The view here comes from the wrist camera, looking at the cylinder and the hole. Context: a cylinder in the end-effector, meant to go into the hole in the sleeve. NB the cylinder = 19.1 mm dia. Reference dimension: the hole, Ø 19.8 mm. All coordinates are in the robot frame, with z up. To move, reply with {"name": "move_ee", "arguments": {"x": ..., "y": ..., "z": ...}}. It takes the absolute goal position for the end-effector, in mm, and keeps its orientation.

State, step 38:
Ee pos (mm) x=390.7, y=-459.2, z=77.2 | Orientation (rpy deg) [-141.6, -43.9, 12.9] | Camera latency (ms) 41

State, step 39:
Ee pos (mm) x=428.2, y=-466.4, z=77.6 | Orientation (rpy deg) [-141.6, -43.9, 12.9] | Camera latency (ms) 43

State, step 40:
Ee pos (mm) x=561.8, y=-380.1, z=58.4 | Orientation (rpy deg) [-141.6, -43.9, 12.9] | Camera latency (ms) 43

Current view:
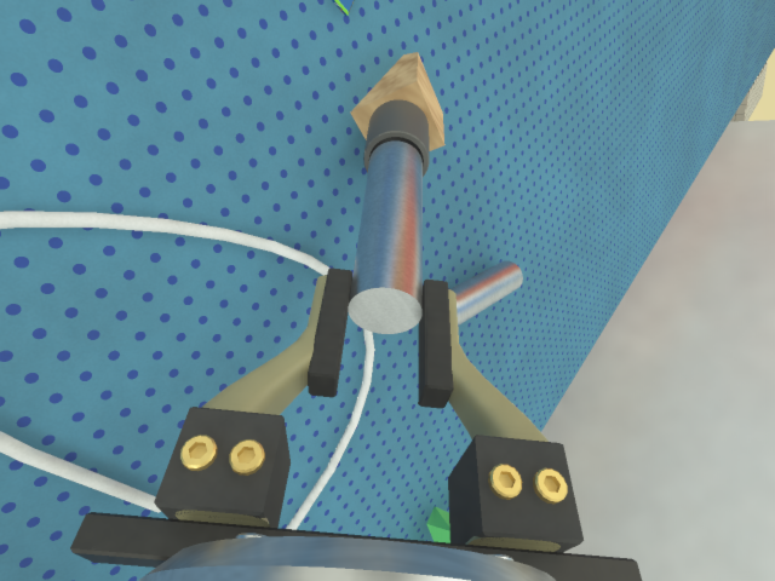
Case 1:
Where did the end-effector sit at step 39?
x=428.2, y=-466.4, z=77.6

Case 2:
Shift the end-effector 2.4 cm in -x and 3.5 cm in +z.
{"name": "move_ee", "arguments": {"x": 537.8, "y": -380.1, "z": 93.4}}
